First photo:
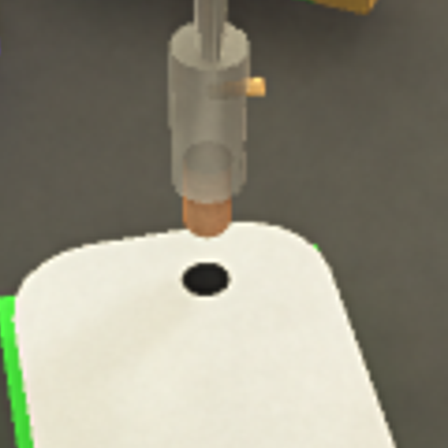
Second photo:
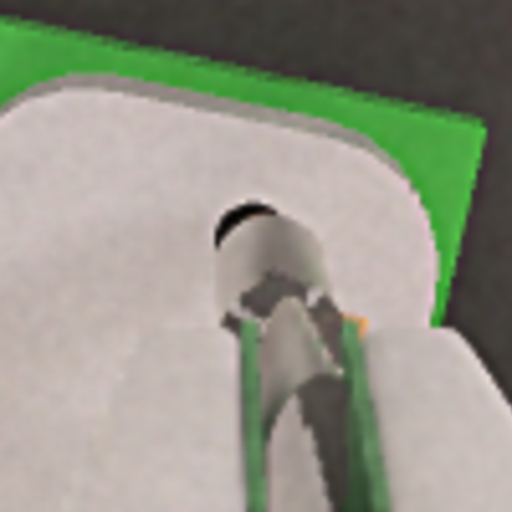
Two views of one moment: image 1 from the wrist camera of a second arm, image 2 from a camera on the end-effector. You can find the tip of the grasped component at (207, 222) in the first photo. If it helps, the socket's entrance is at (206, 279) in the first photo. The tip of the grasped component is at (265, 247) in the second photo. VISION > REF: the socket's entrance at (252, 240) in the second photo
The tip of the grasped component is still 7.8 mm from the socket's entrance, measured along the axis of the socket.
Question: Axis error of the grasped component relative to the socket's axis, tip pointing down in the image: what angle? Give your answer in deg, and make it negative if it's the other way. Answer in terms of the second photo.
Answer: -2

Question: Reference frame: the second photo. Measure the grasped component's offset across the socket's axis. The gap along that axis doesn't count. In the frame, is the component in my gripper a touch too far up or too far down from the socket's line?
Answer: up

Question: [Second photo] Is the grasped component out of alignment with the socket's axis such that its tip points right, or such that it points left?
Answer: Left

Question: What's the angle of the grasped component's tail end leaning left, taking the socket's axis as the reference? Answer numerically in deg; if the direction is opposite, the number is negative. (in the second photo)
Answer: -2

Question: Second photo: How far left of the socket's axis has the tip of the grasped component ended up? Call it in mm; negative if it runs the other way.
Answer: -0.9

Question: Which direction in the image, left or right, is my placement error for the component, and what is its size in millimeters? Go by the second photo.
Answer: Right, 0.9 mm

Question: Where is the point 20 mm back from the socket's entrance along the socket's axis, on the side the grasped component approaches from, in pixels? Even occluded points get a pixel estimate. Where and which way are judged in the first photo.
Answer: (200, 146)

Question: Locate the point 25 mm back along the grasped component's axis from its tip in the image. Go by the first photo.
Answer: (209, 41)

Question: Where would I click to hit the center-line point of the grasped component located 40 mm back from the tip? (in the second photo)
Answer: (296, 416)

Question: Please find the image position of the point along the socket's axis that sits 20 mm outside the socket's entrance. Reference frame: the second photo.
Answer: (256, 301)

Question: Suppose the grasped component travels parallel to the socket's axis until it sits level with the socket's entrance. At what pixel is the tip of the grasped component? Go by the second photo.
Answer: (264, 226)

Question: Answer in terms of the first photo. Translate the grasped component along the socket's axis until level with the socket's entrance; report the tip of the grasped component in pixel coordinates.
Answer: (209, 271)
